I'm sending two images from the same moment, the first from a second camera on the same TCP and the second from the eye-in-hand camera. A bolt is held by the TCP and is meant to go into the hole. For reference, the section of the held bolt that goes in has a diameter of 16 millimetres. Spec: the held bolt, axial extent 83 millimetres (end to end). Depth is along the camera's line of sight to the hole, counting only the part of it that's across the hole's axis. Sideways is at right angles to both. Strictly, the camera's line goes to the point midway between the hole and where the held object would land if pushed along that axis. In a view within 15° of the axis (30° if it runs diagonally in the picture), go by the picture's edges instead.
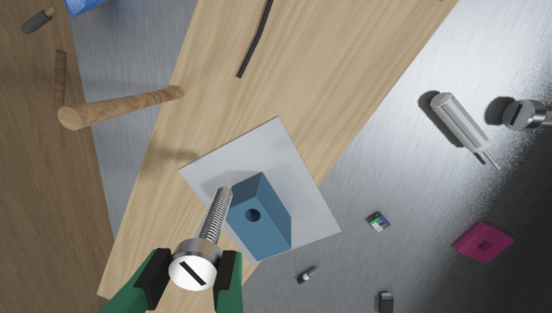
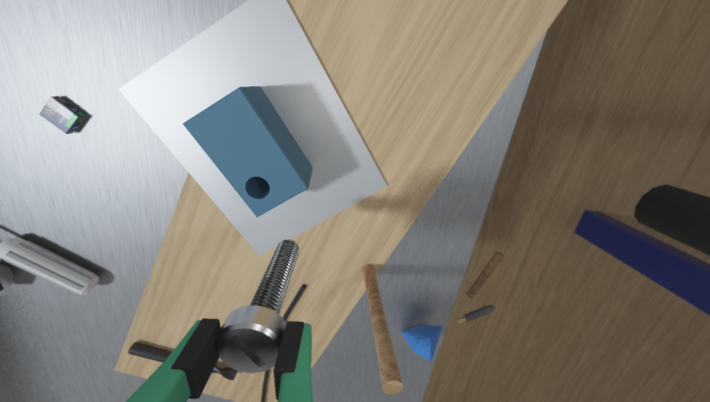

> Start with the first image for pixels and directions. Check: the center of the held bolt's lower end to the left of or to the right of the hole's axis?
Left
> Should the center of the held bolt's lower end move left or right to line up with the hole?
Right
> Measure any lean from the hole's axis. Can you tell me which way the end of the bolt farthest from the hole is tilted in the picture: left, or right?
Right
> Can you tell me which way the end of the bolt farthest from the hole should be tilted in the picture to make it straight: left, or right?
Left
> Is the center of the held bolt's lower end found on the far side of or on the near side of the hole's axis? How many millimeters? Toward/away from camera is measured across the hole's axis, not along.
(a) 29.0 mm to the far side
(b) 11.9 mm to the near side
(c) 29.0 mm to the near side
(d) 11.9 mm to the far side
c
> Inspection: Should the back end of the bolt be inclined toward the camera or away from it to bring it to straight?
The back end should be inclined 2° away from the camera.
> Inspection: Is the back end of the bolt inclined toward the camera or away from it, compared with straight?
The back end is inclined 2° toward the camera.
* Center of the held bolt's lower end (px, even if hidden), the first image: (224, 193)
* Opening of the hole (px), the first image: (252, 215)
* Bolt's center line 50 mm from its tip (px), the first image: (209, 232)
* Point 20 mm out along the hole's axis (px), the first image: (249, 228)
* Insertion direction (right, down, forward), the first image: [0.07, -0.39, 0.92]
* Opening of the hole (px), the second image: (257, 188)
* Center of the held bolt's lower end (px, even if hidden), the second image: (288, 248)
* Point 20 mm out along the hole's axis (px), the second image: (250, 198)
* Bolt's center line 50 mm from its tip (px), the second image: (269, 297)
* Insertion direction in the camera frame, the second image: [-0.08, -0.38, 0.92]
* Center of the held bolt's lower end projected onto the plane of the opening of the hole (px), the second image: (292, 234)
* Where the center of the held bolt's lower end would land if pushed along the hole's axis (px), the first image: (230, 182)
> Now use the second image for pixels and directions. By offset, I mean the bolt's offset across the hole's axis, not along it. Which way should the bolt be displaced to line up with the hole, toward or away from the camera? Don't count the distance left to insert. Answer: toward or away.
toward
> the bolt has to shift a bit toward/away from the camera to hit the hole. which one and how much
toward, 25.4 mm
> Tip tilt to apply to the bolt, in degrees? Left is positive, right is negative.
+4°
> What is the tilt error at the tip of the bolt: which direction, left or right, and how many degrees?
Right, 4°
